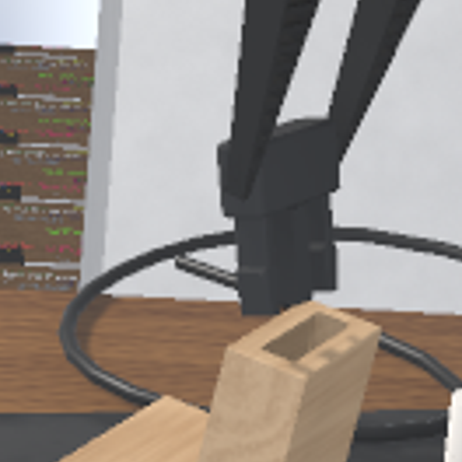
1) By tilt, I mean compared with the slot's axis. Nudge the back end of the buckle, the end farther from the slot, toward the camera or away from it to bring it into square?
Toward the camera
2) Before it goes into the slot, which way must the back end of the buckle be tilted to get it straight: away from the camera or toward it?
The back end must be tilted 8° toward the camera.
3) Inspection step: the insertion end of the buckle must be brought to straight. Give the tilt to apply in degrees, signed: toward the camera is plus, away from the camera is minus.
-8°
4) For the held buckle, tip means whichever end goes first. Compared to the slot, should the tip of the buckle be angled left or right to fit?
Left.
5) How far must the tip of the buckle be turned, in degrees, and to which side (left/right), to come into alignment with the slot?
19 degrees, left
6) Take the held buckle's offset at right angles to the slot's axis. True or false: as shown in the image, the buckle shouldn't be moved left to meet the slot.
True
